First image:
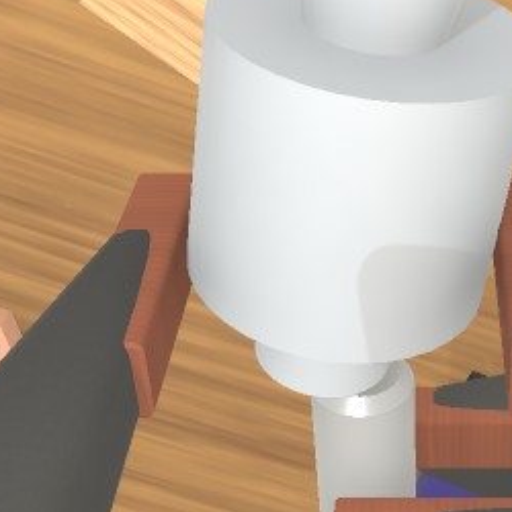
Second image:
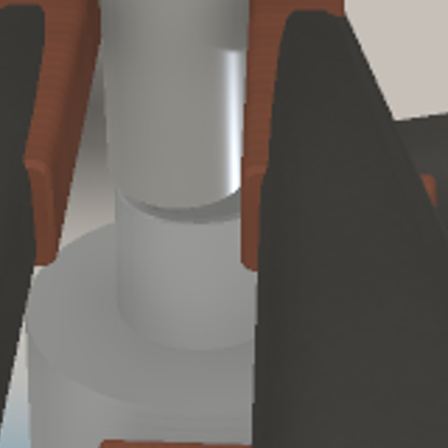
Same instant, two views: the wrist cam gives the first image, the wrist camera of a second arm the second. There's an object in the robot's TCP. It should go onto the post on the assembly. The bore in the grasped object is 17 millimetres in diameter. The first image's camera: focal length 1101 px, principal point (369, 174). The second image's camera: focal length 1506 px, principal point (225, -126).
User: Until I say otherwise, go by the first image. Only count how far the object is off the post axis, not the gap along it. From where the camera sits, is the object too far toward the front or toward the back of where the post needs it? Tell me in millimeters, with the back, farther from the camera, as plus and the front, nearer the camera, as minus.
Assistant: -1 mm
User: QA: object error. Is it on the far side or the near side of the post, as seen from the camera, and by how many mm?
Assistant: Near side, 1 mm
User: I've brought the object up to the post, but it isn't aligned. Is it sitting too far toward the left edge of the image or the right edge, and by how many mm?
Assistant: The left edge, 6 mm
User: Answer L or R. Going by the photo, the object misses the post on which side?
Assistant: L
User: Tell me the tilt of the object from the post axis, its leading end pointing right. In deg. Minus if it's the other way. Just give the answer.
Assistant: -10
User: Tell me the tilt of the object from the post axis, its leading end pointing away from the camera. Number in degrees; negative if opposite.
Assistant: 1
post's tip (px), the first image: (361, 369)
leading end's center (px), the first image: (322, 352)
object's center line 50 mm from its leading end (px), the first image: (371, 44)
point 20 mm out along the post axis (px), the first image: (356, 262)
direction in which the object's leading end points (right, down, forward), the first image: [-0.14, 0.85, 0.51]
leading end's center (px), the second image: (200, 179)
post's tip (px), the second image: (180, 175)
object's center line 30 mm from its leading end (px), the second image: (200, 397)
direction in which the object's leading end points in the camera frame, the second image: [0.01, -0.95, -0.31]
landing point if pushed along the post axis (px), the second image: (200, 144)
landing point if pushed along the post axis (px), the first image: (324, 378)
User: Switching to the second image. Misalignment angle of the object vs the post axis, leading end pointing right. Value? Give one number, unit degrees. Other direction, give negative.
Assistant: 1
